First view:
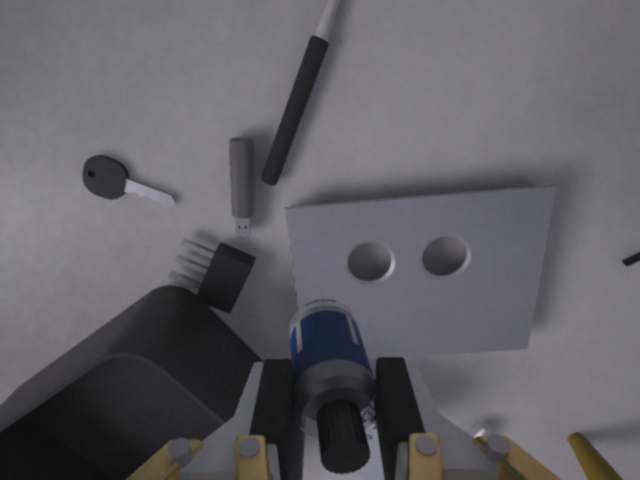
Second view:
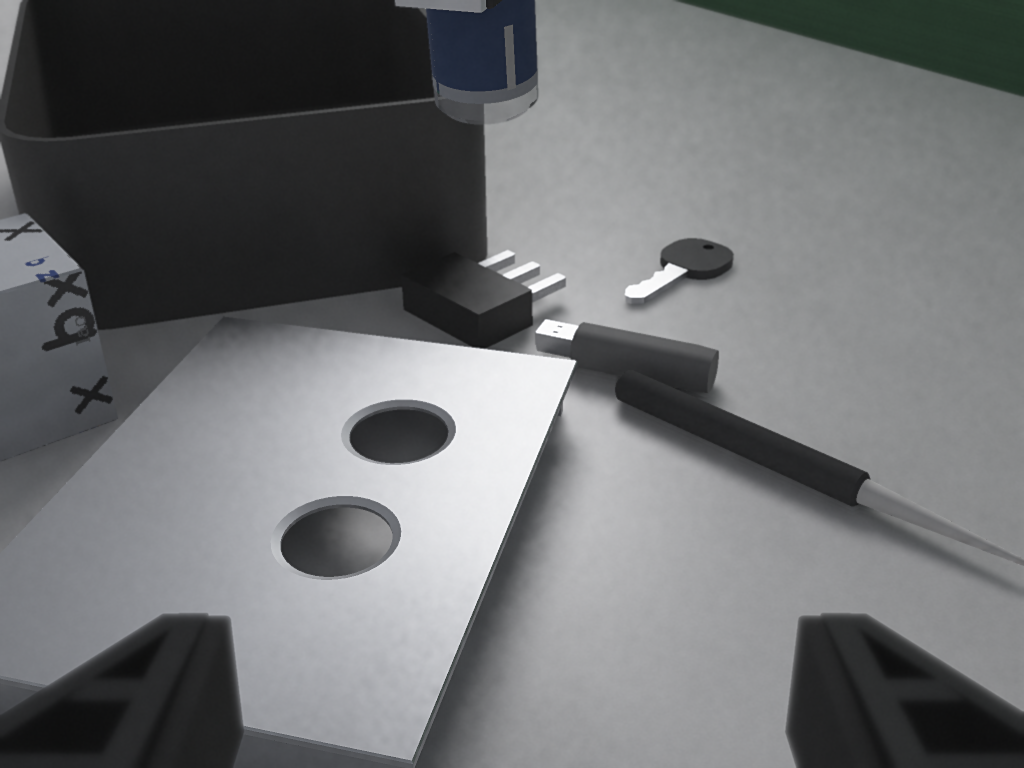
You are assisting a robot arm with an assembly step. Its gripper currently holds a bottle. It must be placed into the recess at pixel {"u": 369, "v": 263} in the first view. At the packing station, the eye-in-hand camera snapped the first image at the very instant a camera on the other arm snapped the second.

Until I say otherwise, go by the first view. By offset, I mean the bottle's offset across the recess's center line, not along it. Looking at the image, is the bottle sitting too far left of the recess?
Yes

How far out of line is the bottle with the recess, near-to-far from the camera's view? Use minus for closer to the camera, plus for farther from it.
-19.5 mm

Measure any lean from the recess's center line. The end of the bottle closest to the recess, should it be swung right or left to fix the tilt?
It should be swung right.

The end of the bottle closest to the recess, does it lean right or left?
It leans left.
